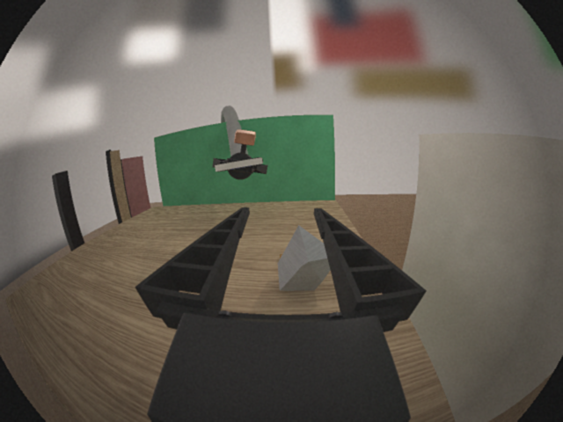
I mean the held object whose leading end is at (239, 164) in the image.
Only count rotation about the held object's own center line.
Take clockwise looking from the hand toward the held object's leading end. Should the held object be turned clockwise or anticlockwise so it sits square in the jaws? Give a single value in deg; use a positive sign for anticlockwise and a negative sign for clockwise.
+17.0
